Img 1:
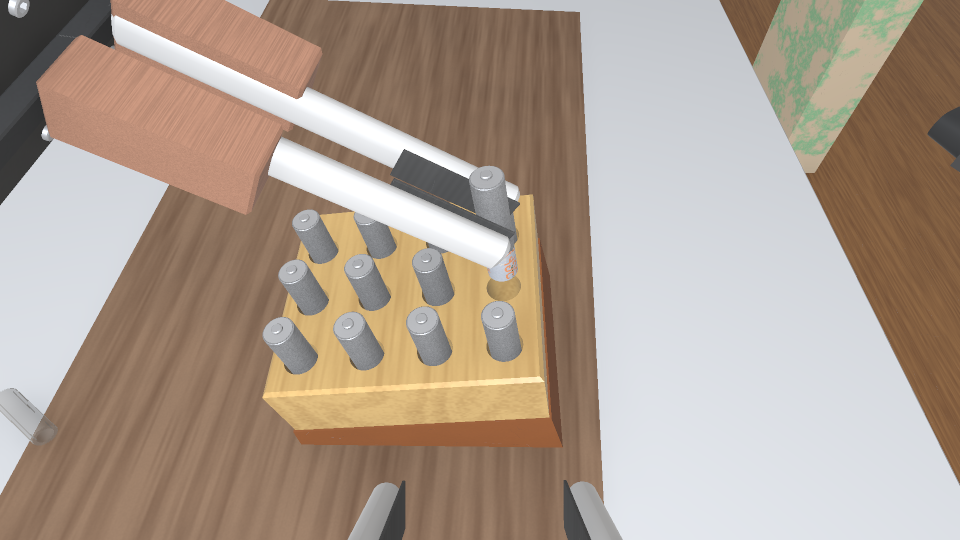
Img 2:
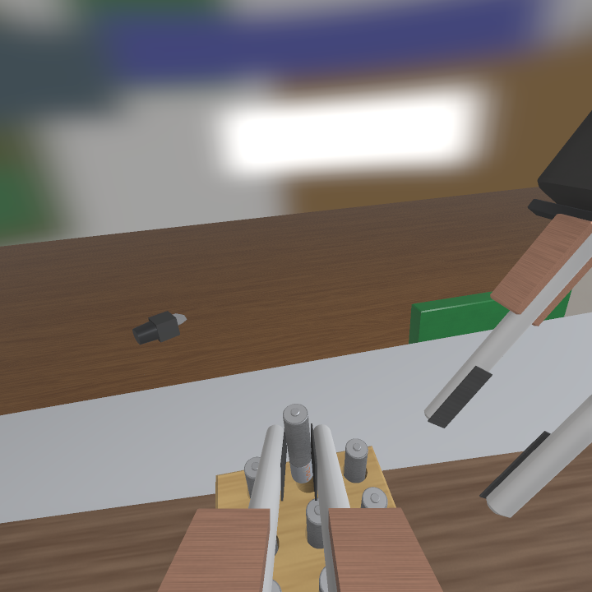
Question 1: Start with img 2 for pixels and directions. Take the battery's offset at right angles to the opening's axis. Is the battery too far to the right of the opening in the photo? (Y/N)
N

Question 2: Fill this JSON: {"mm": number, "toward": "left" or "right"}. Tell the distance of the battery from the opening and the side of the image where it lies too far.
{"mm": 3, "toward": "left"}

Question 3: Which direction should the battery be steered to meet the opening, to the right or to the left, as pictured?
It should be steered to the right.

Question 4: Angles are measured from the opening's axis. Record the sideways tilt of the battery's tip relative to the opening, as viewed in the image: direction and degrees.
Right, 1.9°

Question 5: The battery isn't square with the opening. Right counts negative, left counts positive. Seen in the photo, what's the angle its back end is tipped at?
1.9°

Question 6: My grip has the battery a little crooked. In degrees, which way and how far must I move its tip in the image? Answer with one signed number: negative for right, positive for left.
1.9°
